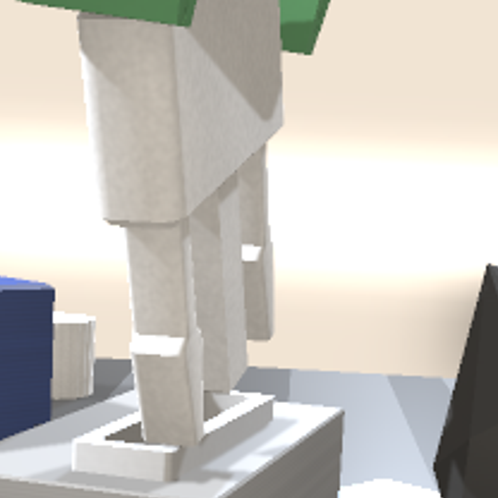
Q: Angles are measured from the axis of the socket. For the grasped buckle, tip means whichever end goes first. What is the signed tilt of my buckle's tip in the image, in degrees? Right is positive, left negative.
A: 6.1°
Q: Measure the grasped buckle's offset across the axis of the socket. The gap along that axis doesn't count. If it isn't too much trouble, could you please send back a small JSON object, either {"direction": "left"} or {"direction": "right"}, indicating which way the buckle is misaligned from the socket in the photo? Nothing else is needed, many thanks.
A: {"direction": "right"}
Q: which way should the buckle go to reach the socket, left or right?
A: left
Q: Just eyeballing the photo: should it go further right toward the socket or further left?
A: It should go further left.
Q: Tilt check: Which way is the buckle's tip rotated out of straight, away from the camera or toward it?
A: The tip is rotated 16.6° away from the camera.
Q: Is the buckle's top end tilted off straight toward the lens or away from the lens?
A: Toward the lens, 16.6 degrees.
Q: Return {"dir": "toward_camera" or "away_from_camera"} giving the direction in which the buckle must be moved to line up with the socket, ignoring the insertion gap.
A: {"dir": "away_from_camera"}
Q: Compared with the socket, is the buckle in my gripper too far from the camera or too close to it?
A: It's too close to the camera.
